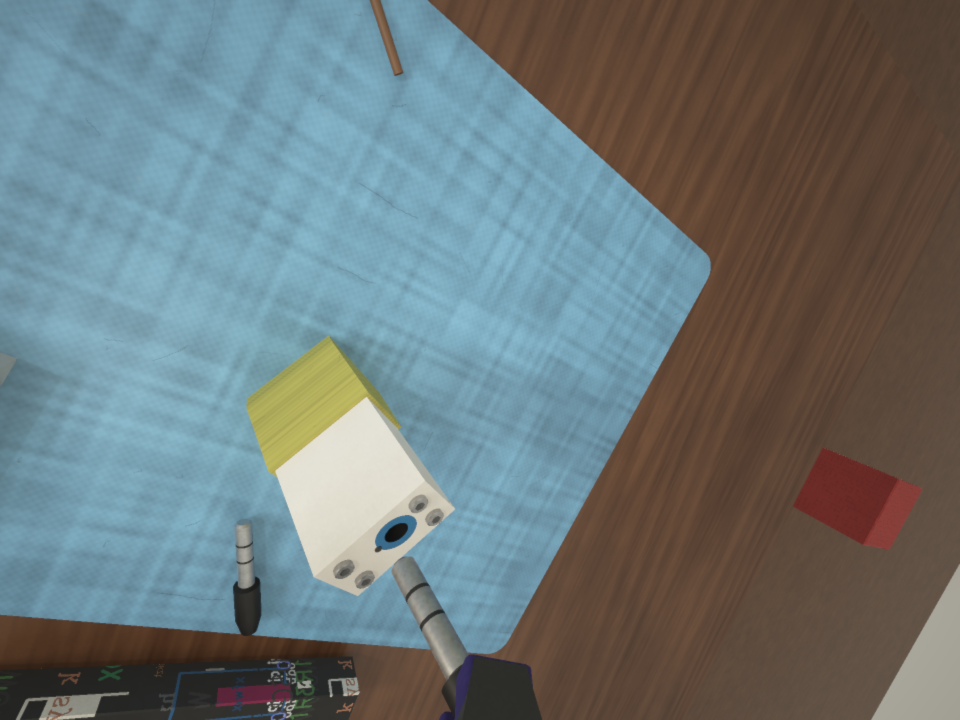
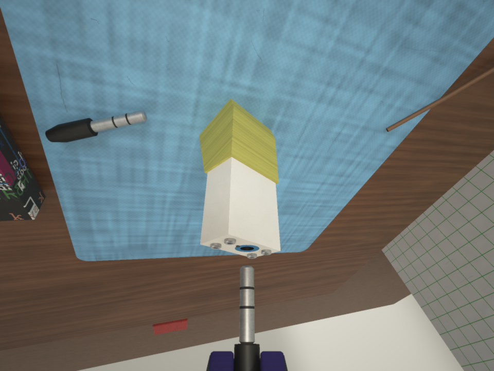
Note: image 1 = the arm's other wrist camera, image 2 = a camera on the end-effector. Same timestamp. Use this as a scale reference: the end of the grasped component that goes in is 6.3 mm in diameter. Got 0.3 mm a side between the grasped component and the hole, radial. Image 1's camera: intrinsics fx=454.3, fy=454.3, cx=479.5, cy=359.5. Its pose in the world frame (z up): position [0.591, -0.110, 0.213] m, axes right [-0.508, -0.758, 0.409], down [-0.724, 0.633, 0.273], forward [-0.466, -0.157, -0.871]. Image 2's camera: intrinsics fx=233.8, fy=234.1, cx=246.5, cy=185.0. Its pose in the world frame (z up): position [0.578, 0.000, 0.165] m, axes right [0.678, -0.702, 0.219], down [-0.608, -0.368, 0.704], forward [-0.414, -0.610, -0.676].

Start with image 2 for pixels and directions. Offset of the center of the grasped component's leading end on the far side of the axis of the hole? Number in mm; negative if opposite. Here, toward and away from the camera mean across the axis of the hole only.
-2.9
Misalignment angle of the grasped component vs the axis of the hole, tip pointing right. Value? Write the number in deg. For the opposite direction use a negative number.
0
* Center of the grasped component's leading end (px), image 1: (401, 562)
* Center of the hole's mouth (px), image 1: (396, 532)
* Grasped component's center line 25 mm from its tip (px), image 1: (450, 654)
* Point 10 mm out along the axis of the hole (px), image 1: (412, 561)
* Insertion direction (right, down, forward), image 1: [-0.55, -0.48, 0.69]
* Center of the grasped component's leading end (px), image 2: (247, 266)
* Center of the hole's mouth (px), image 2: (247, 248)
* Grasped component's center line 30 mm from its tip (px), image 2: (247, 344)
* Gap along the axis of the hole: 9.3 mm
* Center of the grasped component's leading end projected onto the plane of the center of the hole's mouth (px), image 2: (247, 246)
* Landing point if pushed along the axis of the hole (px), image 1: (386, 535)
